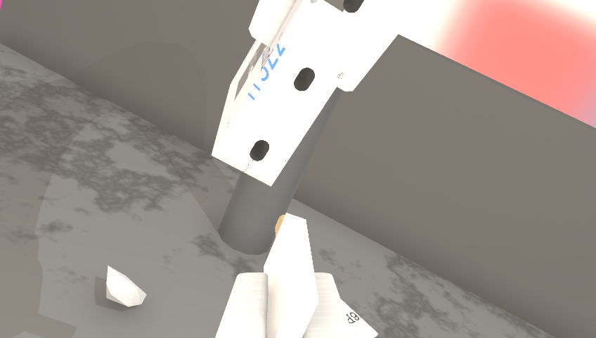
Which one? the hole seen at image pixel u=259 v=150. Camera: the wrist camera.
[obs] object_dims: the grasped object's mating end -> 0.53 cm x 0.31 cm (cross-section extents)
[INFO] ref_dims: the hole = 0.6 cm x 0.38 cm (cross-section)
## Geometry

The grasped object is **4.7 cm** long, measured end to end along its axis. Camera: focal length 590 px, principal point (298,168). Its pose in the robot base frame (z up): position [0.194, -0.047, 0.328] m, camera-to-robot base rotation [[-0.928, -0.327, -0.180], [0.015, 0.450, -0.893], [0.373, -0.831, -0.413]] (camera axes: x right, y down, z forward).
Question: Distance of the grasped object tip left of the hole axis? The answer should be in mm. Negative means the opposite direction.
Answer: -6.6
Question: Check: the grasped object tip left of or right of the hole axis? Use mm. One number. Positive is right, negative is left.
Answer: 6.6
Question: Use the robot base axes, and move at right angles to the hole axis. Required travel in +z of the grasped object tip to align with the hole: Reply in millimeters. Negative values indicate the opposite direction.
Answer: 15.5
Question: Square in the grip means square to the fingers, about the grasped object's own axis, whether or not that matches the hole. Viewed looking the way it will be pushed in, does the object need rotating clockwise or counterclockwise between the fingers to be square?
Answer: counterclockwise
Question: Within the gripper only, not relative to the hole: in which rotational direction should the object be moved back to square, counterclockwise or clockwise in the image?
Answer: Counterclockwise
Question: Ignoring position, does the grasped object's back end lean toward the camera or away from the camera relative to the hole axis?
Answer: Toward
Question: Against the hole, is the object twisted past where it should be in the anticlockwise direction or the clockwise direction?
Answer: anticlockwise
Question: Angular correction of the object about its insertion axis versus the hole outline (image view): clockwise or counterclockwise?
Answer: clockwise
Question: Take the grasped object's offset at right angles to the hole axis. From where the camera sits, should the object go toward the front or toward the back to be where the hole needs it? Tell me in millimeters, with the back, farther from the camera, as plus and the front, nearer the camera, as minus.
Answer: -18.5 mm
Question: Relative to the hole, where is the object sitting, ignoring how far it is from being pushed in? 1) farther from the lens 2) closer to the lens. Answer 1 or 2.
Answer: 1
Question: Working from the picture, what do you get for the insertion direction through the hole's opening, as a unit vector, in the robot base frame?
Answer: [0.00, -1.00, -0.01]
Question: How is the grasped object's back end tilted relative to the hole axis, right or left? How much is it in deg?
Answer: 2° right
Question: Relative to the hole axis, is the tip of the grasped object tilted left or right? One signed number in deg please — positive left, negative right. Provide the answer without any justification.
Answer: 2
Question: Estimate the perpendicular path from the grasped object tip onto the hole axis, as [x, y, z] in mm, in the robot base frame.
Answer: [12.1, -0.1, 15.5]
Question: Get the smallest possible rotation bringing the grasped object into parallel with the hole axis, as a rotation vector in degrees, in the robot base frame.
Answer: [-8, 0, 0]
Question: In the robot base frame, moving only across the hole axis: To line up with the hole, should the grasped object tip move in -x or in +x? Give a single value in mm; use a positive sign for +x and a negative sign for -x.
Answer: 12.1
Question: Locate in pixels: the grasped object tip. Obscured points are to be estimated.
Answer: (282,223)
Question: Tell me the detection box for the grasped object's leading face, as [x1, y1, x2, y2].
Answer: [275, 214, 290, 232]
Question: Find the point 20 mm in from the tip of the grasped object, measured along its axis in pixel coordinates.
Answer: (286,260)
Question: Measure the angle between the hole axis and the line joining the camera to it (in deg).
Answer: 25
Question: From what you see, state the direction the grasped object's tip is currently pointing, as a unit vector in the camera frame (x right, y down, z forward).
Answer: [-0.06, -0.32, 0.95]
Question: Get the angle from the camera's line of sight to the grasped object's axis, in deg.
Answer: 24
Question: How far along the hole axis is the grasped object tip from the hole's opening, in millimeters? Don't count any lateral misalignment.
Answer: 3.4 mm
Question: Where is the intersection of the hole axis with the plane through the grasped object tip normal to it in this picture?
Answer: (258,156)
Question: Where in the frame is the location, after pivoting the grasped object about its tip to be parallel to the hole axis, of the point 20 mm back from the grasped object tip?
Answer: (282,270)
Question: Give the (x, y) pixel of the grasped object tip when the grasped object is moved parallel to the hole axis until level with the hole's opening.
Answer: (282,216)
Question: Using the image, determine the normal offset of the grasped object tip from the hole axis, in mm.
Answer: 19.7
